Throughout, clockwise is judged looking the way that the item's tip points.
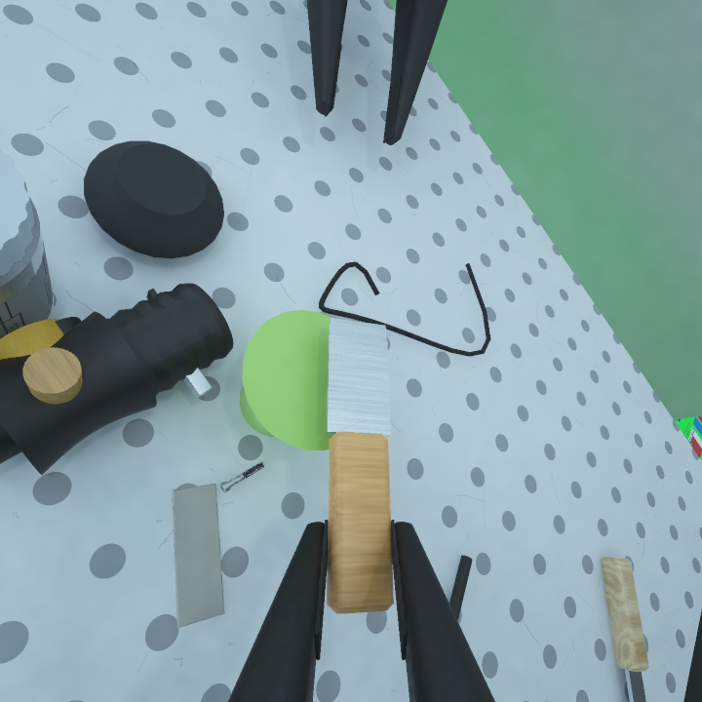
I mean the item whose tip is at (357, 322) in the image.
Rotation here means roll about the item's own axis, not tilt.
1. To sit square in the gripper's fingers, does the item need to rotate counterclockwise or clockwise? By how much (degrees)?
Counterclockwise, 19 deg

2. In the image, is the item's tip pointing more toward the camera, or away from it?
Away
